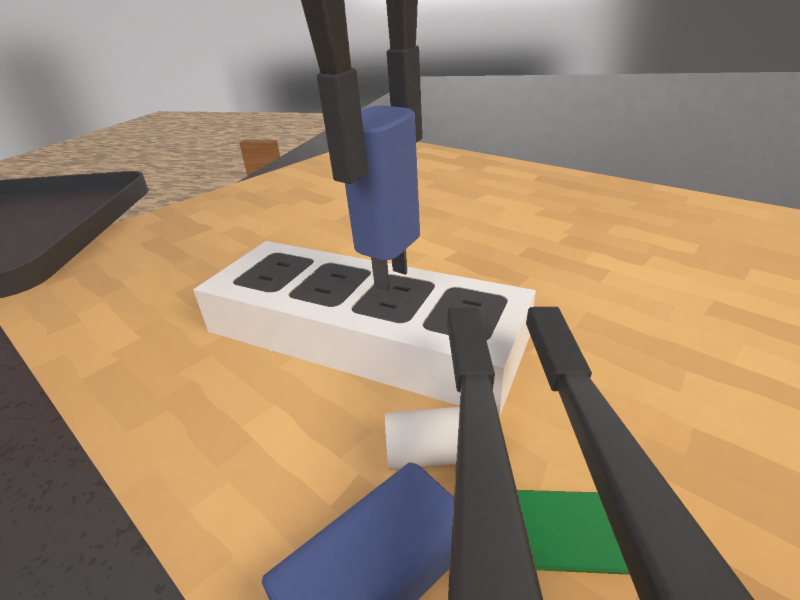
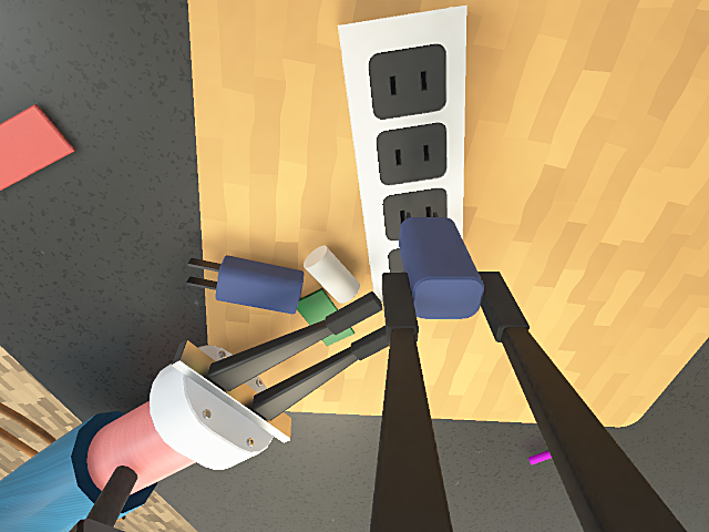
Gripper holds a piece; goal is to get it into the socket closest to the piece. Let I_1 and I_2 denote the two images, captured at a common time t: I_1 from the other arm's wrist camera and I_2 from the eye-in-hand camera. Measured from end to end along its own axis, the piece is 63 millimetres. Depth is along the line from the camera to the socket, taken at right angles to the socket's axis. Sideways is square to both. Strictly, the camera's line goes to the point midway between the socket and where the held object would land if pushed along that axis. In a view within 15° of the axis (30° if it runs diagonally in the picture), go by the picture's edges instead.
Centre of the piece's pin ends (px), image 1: (391, 280)
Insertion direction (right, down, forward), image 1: [0.06, 0.83, 0.55]
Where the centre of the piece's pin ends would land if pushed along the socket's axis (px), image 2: (418, 212)
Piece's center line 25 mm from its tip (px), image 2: (429, 244)
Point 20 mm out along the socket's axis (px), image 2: (424, 234)
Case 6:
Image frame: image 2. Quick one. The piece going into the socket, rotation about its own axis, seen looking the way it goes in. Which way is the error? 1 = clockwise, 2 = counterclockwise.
1
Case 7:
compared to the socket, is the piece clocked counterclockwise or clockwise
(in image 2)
clockwise
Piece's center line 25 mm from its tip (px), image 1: (386, 224)
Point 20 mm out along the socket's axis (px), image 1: (391, 251)
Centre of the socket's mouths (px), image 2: (415, 215)
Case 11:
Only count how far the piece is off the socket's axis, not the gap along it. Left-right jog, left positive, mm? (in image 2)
1.7 mm
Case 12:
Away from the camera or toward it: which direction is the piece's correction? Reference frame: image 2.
Away from the camera.
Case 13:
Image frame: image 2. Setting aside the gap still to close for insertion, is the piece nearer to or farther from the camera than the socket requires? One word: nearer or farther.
nearer
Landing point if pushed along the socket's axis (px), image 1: (392, 294)
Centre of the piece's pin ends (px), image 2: (420, 217)
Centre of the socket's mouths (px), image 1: (394, 296)
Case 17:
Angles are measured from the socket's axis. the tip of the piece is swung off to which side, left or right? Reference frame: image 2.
right
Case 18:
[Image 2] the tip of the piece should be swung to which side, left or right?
left
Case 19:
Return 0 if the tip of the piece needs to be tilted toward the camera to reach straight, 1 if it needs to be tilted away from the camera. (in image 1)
0
